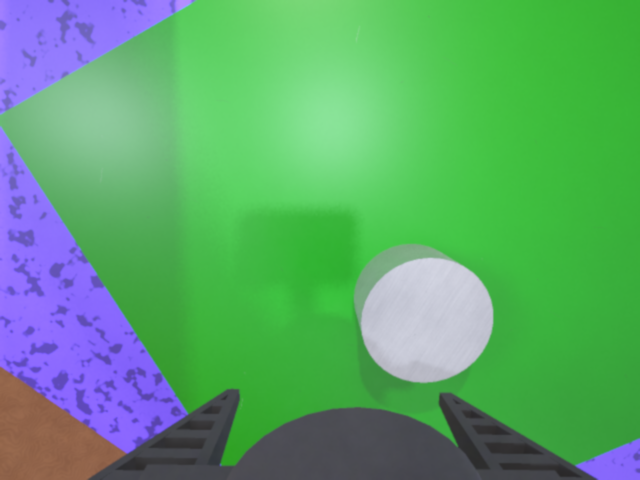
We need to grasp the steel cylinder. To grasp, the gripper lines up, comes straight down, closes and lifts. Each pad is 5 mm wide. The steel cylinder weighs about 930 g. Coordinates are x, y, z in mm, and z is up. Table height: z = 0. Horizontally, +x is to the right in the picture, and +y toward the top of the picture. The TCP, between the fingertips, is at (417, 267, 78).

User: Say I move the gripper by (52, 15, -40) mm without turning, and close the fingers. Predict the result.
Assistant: The fingers miss it, and close on air.
